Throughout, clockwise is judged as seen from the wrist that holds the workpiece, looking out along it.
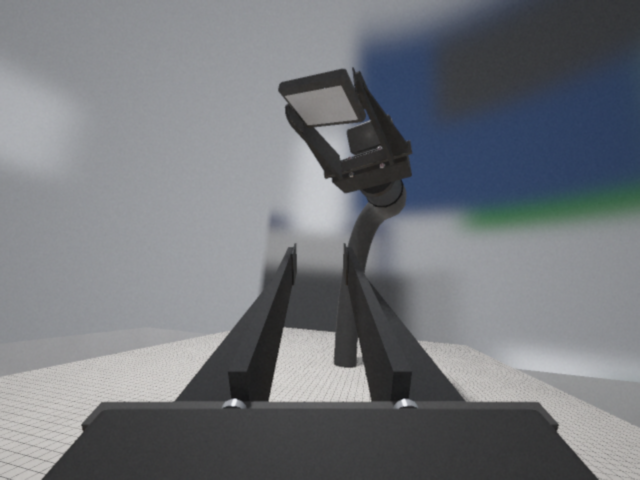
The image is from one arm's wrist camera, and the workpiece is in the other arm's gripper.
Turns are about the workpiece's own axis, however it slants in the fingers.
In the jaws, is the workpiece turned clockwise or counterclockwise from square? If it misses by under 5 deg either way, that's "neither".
counterclockwise
